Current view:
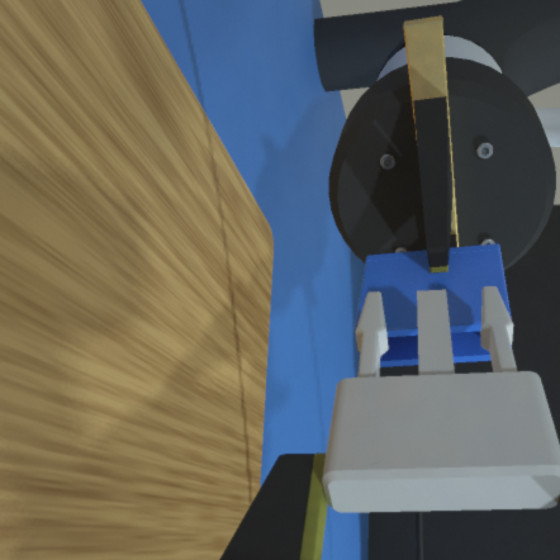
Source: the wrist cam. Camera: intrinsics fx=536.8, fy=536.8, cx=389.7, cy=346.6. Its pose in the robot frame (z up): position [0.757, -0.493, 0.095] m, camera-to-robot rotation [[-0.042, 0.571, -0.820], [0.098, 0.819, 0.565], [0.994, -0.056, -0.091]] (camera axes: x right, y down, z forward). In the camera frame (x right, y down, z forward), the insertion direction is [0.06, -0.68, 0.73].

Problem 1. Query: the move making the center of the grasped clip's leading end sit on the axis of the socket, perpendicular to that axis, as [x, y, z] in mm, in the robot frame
[-2.1, 14.7, -0.4]

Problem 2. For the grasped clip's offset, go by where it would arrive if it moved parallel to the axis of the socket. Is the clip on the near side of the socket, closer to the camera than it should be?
Yes

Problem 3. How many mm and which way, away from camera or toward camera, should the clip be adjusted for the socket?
14.8 mm away from the camera.

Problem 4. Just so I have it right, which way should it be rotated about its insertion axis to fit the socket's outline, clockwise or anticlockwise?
Anticlockwise

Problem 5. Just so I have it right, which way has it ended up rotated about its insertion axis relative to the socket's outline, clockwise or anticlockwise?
Clockwise

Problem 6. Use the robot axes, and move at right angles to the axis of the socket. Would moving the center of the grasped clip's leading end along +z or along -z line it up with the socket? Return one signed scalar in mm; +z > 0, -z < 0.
-0.4

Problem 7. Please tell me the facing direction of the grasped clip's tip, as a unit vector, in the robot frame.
[-1.00, -0.06, -0.01]

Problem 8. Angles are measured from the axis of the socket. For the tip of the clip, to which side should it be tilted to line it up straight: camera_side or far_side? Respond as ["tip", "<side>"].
["tip", "camera_side"]
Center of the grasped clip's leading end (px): [431, 302]
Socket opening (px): [433, 346]
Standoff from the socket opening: 1.6 mm
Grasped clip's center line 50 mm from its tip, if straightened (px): [429, 506]
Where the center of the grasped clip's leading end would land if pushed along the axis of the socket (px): [431, 297]
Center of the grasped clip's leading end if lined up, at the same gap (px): [433, 351]
